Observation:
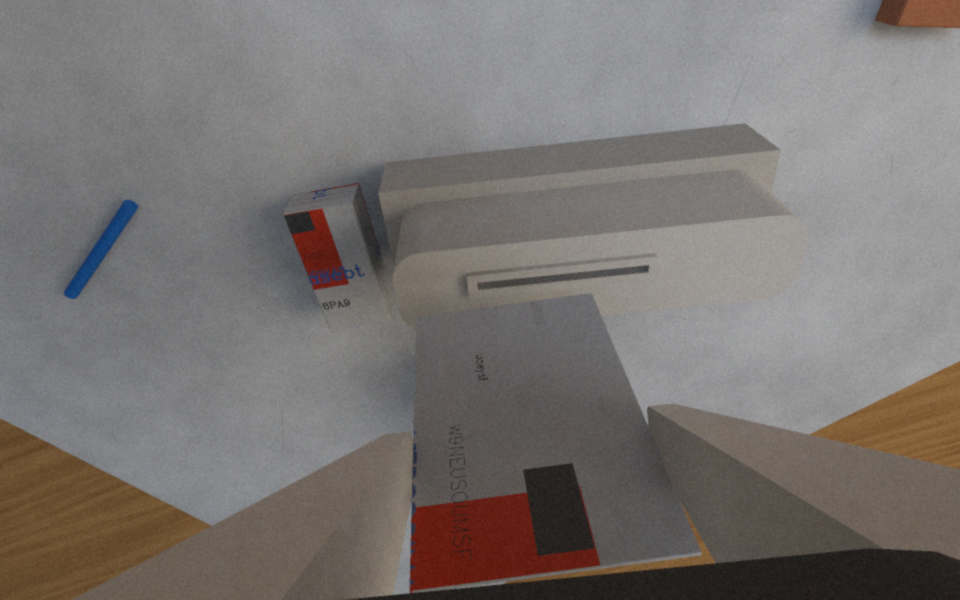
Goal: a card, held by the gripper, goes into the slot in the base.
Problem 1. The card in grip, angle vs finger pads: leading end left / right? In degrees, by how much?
left, 2 deg
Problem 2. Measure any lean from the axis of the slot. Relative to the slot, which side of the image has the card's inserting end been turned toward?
Left
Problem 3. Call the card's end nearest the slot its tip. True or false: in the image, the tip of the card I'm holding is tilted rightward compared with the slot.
False
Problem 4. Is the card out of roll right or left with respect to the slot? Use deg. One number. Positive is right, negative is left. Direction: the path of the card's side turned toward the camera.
-1
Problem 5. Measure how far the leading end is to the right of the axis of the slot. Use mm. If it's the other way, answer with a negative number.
-20
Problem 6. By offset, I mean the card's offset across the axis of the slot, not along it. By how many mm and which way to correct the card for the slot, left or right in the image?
20 mm right
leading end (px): (504, 305)
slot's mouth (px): (562, 278)
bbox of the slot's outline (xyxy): [476, 265, 648, 290]
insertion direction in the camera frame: [-0.04, -0.57, 0.82]
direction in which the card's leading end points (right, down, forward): [-0.08, -0.56, 0.82]
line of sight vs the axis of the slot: 34 deg
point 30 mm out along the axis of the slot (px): (579, 335)
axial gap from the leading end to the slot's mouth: 13 mm
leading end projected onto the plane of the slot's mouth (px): (500, 281)
